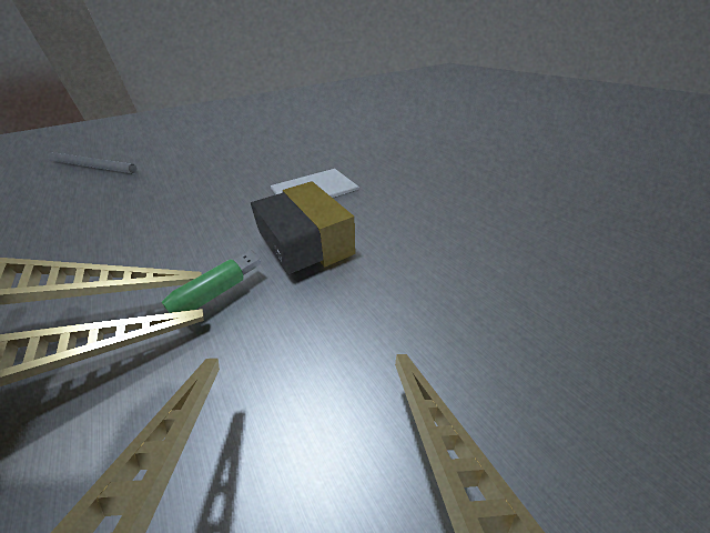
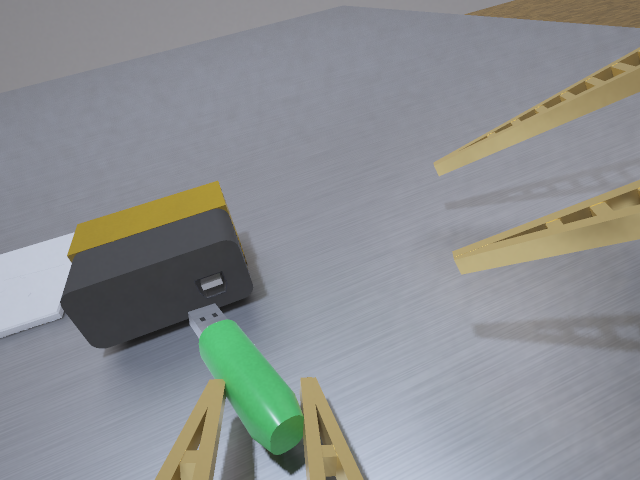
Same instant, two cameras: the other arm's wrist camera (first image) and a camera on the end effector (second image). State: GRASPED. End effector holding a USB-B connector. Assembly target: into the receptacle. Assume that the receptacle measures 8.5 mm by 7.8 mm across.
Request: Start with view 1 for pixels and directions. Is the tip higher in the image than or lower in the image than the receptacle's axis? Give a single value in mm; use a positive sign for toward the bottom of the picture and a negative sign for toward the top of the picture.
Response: -1.8

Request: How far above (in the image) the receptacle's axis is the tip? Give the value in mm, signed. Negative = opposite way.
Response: 1.8

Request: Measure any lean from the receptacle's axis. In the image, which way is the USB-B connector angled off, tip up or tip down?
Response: Tip up

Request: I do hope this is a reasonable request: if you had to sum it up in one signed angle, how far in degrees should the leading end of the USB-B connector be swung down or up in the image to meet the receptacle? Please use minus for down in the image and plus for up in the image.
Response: -9.6°

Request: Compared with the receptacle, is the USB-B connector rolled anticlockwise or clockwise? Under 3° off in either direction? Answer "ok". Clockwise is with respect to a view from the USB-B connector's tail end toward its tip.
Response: clockwise

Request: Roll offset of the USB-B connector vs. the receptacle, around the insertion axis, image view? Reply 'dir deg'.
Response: cw 15.0

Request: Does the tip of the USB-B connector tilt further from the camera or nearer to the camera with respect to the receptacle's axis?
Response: further

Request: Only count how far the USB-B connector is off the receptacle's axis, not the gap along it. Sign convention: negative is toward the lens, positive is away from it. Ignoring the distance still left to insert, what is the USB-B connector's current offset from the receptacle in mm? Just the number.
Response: 4.5

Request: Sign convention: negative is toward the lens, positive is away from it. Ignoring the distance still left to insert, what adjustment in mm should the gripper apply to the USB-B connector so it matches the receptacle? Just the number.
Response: -4.5
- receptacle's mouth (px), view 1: (278, 253)
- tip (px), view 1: (256, 258)
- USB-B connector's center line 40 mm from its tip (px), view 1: (184, 300)
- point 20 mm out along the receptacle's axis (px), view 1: (242, 267)
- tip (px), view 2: (202, 317)
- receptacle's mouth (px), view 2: (212, 285)
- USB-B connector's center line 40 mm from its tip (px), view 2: (269, 409)
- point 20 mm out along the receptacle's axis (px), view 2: (220, 329)
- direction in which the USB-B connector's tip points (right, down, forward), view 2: [-0.58, -0.37, 0.73]
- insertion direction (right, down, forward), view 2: [-0.32, -0.50, 0.80]
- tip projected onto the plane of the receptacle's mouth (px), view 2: (199, 294)
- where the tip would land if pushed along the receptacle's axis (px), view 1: (275, 250)

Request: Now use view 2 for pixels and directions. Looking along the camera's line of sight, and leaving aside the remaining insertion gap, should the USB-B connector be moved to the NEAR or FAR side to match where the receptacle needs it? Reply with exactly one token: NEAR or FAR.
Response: NEAR

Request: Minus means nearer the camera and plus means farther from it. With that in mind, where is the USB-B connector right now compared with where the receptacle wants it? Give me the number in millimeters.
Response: +2.3 mm
